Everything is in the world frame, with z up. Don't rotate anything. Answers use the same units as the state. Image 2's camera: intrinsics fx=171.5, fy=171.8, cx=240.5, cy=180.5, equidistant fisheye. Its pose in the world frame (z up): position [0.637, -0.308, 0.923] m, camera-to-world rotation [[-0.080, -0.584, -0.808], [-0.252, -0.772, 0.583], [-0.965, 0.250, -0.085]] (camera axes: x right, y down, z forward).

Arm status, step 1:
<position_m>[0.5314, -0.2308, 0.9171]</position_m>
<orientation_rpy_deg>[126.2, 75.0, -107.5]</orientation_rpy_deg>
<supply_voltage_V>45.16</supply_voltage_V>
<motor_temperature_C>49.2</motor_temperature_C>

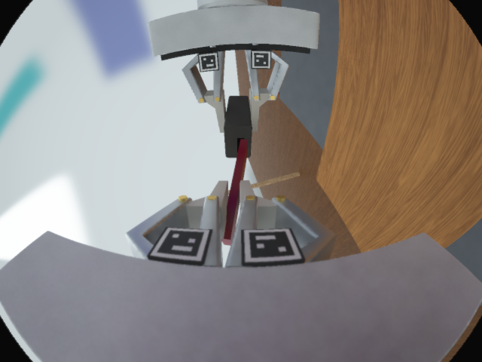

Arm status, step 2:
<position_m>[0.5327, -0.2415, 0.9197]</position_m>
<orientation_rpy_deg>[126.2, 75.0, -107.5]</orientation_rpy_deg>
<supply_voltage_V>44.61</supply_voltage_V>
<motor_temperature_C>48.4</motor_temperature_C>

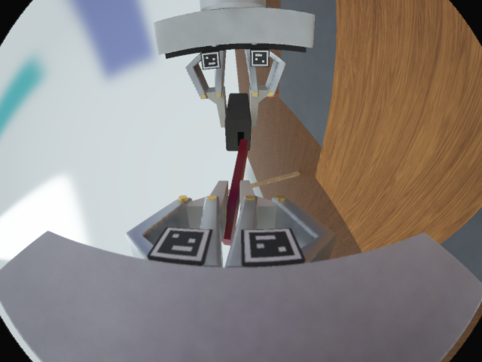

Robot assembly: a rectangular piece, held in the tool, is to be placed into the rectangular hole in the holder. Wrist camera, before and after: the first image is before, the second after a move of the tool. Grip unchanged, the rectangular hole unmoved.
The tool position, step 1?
[0.5314, -0.2308, 0.9171]
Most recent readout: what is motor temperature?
48.4 C
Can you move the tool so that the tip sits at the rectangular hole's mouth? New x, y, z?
[0.5247, -0.2217, 0.9184]
